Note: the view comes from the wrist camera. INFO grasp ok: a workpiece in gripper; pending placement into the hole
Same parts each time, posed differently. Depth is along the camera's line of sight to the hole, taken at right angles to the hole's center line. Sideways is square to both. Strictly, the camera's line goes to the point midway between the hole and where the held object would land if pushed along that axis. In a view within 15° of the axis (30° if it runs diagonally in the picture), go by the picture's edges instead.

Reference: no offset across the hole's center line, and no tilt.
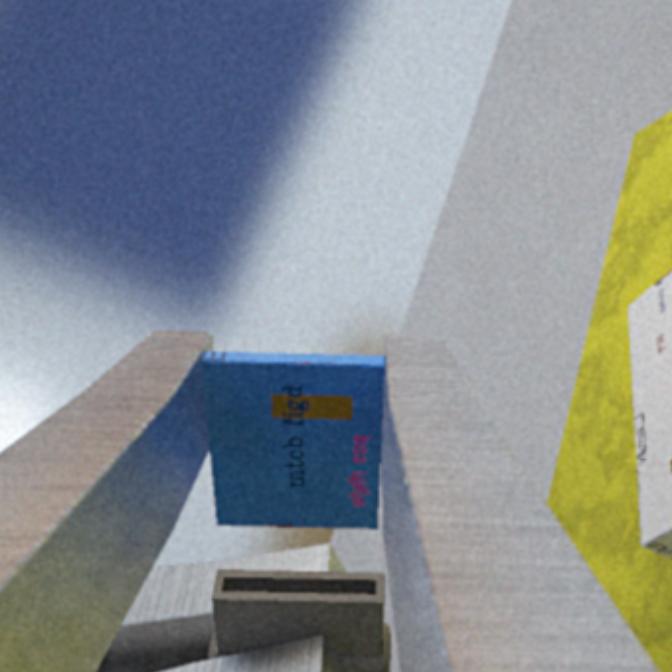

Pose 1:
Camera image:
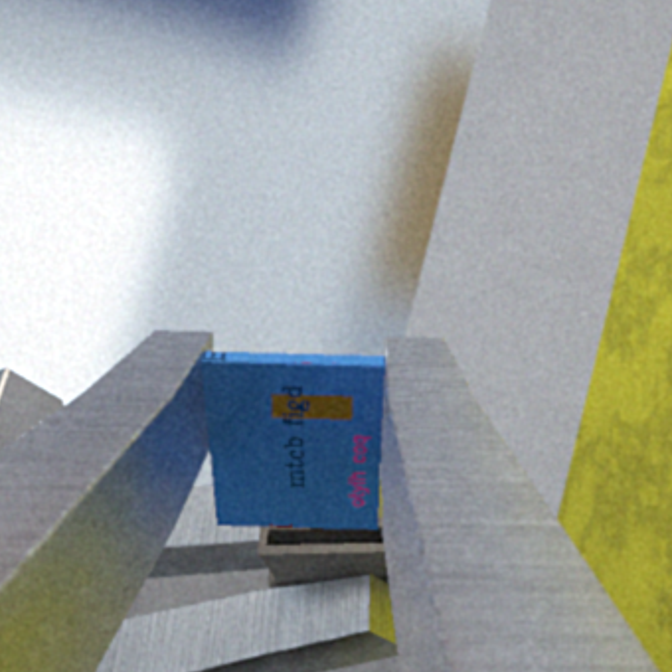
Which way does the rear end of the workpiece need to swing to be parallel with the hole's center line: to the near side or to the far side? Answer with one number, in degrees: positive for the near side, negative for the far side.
+14.4
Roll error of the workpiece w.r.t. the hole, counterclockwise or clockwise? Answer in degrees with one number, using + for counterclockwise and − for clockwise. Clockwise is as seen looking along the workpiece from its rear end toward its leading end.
+1.4
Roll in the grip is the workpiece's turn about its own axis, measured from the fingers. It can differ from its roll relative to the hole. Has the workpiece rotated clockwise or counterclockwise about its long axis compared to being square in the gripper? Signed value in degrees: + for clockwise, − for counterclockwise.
0.0
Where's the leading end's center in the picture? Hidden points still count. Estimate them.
[298, 522]
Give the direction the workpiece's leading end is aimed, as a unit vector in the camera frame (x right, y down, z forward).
[-0.04, 0.88, 0.48]
